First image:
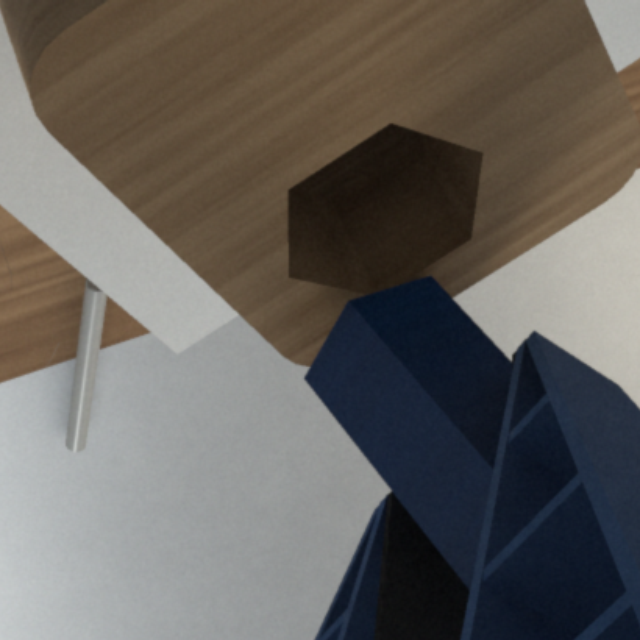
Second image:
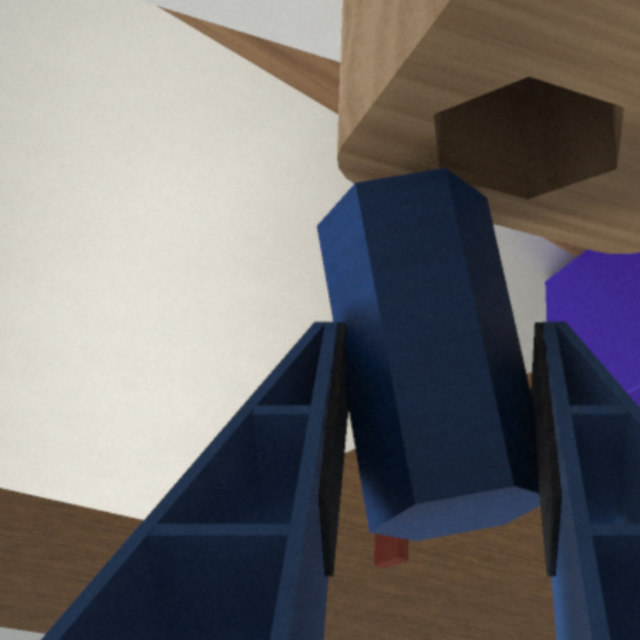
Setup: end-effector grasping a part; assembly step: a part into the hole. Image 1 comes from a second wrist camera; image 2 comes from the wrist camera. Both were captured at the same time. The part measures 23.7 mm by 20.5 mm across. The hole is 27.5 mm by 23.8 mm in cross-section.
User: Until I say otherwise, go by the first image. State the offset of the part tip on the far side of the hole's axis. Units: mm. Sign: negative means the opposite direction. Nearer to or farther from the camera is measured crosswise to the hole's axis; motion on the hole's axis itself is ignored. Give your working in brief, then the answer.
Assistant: The first image: tip at [385, 351], hole at [384, 215]
The second image: tip at [402, 211], hole at [528, 142]
Let g be the gap along the axis, d the offset away from the first image's camera, and s the offset to the right in the first image
s ≈ -7.4 mm
In the first image it looks 15.1 mm out along the axis: 0.73 g + 0.68 d + 0.02 s = 15.1
In the second image it looks -17.5 mm across the axis (right is positive): -0.65 d + 0.76 s = -17.5
Solving: g = 3.9 mm, d = 18.3 mm
Final answer: 18.3

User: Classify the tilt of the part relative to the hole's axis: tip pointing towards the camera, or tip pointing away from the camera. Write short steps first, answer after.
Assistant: If it were straight, the part would be seen about 52° from end-on
It's seen about 50° from end-on
Its back end leans 52 - 50 = 2° towards the camera, so its tip points away from the camera
Final answer: away

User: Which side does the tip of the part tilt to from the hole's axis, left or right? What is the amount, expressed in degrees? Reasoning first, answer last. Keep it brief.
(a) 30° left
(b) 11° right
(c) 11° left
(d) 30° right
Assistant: Tip at [385, 351]
20 mm back along its center line: [469, 448]
If it were straight, that would be at [443, 469]
The difference has a component of 32.5 px right
At about 8.28 px/mm, that's 32.5 / 8.28 = 3.9 mm
Its back end leans asin(3.9 / 20) = 11° that way, so its tip points left
Final answer: c
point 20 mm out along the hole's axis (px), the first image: [447, 335]
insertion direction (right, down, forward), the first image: [-0.39, -0.76, 0.52]
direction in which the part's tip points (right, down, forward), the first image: [-0.54, -0.64, 0.55]
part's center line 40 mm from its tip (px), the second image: [458, 492]
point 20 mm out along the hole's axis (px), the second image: [533, 278]
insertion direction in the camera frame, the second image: [0.00, -0.91, 0.40]
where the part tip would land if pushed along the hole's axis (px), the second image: [402, 187]
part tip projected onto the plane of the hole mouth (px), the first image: [375, 330]
